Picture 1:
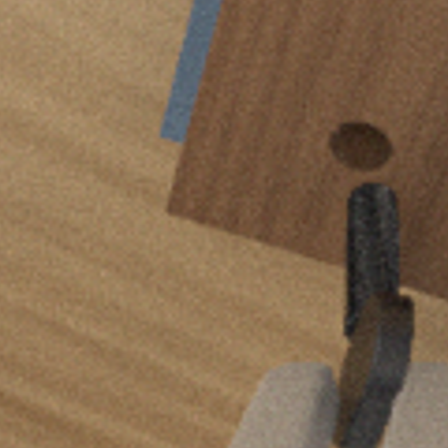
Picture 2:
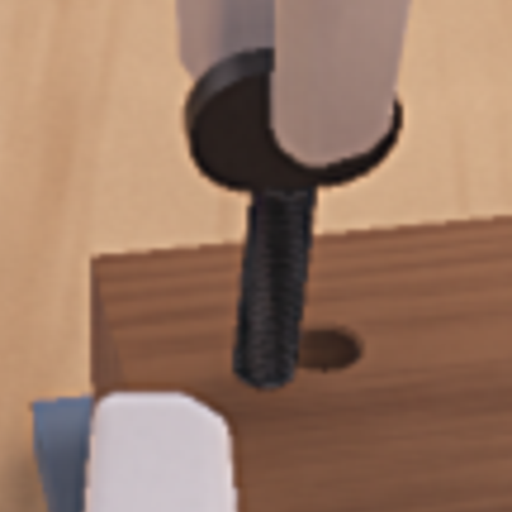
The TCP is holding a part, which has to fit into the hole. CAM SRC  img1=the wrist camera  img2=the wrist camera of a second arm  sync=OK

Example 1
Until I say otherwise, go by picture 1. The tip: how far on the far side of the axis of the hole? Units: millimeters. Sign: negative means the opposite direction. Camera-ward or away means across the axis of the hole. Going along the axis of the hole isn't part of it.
5.3
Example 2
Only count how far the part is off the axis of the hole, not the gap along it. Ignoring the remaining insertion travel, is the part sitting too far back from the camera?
Yes.
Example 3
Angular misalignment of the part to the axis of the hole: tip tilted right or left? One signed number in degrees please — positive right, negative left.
-9
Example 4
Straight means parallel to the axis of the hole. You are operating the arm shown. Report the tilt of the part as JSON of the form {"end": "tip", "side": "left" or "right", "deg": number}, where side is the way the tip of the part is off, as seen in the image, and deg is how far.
{"end": "tip", "side": "left", "deg": 9}
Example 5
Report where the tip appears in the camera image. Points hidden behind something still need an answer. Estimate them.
(372, 200)
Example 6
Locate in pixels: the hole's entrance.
(360, 149)
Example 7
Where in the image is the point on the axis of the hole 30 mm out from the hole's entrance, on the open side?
(295, 369)
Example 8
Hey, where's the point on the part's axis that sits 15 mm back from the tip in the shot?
(372, 304)
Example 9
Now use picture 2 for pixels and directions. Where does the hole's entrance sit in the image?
(322, 346)
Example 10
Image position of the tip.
(263, 368)
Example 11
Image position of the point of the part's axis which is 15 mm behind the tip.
(281, 213)
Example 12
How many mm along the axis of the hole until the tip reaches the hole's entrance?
0.5 mm
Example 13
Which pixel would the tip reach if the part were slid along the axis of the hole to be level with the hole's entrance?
(263, 374)
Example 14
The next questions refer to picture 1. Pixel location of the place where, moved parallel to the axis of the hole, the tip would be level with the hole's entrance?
(373, 197)
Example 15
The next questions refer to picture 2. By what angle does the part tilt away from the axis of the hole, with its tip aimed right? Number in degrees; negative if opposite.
-4
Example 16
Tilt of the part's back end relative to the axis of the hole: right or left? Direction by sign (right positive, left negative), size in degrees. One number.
4
